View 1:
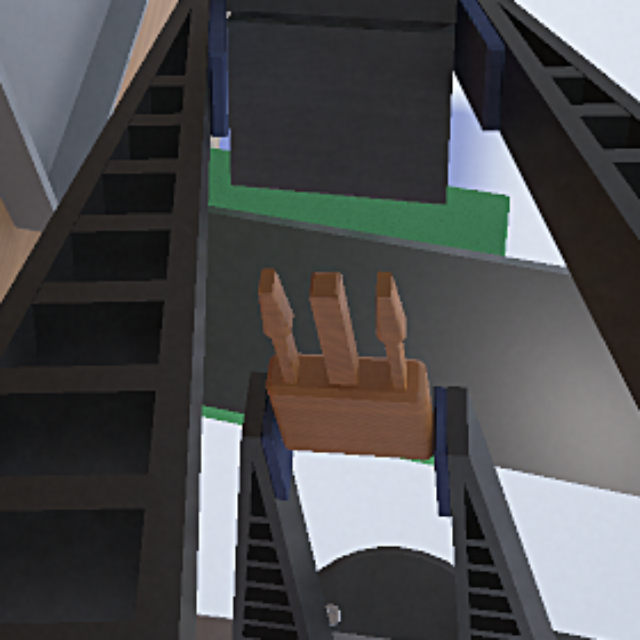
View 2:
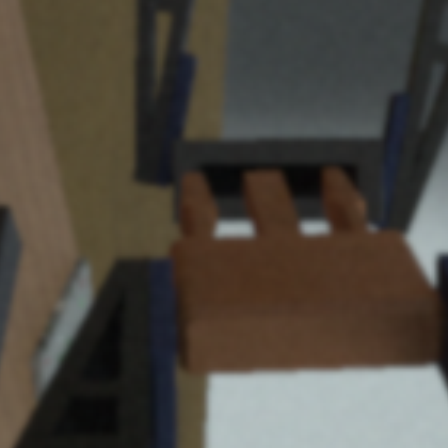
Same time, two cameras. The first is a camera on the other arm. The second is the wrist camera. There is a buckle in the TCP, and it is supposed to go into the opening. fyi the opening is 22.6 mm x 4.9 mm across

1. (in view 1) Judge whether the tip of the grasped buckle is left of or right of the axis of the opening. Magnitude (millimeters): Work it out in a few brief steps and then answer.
Tip at (324, 282), opening at (339, 173)
Gap along the axis ≈ 18.9 mm
Pushed straight in, it lands at (325, 171)
Its miss has a component of 14.3 px left
Scale that way ≈ 7.03 px/mm
Offset = 14.3 / 7.03 = 2.0 mm
Answer: Left, 2.0 mm

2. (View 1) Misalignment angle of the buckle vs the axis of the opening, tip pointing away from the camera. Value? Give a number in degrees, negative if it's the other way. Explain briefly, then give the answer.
Tip at (324, 282)
30 mm back along its center line: (349, 393)
If it were straight, that would be at (323, 442)
The difference has a component of 43.0 px farther from the camera
At about 4.9 px/mm, that's 43.0 / 4.9 = 8.8 mm
Its tail end leans asin(8.8 / 30) = 17° that way, so its tip points closer to the camera
Answer: -17

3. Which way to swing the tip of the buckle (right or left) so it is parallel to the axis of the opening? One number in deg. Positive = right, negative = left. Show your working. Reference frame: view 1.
Tip at (324, 282)
30 mm back along its center line: (349, 393)
If it were straight, that would be at (323, 442)
The difference has a component of 25.6 px right
At about 6.22 px/mm, that's 25.6 / 6.22 = 4.1 mm
Its tail end leans asin(4.1 / 30) = 8° that way, so its tip points left
Answer: 8
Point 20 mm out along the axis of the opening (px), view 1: (338, 290)
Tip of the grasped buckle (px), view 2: (262, 186)
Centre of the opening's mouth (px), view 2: (277, 180)
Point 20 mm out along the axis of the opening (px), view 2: (278, 186)
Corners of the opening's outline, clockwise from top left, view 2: (196, 163), (358, 162), (358, 197), (196, 198)
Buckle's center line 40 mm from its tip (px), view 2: (308, 324)
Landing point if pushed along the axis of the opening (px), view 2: (262, 181)
